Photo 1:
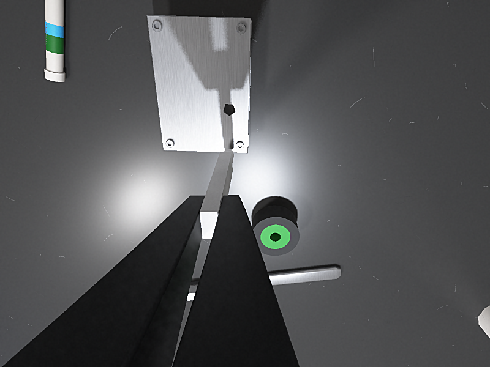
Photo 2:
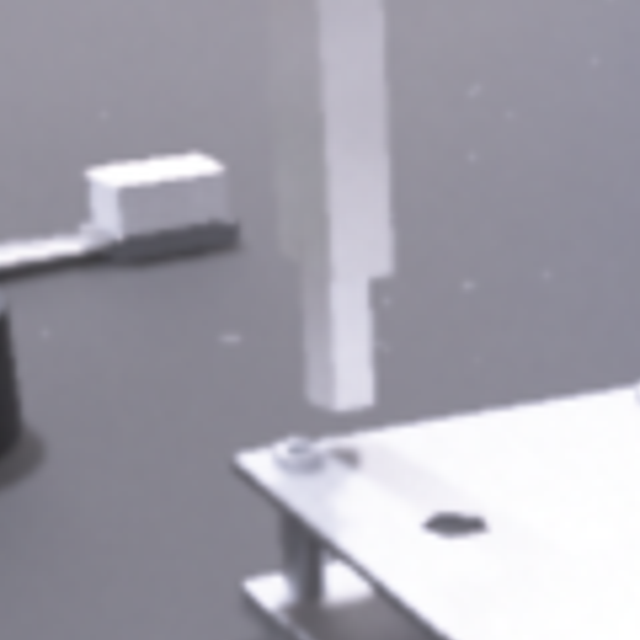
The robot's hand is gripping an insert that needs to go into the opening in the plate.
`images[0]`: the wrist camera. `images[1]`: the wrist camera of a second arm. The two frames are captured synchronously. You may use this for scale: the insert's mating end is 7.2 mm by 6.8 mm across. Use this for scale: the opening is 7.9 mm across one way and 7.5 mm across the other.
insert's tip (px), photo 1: (228, 152)
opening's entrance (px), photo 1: (229, 109)
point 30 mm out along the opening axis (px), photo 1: (224, 120)
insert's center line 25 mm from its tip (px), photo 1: (225, 167)
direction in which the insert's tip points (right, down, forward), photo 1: [0.01, -0.43, 0.90]
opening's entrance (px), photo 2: (455, 525)
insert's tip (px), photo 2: (342, 400)
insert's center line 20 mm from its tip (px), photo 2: (333, 222)
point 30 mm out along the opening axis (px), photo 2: (448, 237)
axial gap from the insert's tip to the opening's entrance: 4.9 mm
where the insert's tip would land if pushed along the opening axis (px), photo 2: (344, 441)
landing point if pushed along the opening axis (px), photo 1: (229, 150)
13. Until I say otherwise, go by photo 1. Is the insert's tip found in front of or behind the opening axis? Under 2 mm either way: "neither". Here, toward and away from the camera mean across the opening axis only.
behind
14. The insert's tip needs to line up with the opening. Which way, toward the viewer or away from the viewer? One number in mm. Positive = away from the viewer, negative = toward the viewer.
-25.9
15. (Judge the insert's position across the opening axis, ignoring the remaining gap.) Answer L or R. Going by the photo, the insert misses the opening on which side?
R
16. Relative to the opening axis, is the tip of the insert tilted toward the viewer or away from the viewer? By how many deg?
away, 1°
